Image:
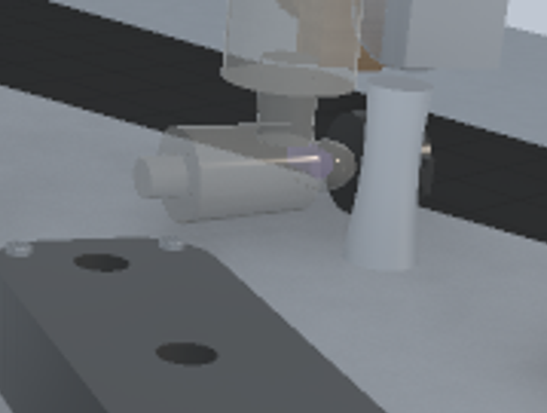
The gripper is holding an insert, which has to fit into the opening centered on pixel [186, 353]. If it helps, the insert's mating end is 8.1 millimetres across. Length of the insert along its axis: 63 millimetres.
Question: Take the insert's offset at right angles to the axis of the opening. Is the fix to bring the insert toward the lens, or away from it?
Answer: Toward the lens, 20.8 mm.
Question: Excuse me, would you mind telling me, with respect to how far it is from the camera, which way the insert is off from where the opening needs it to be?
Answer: Too far from the camera
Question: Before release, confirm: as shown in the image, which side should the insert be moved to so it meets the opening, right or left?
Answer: Left
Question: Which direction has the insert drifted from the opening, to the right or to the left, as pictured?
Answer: It has drifted to the right.
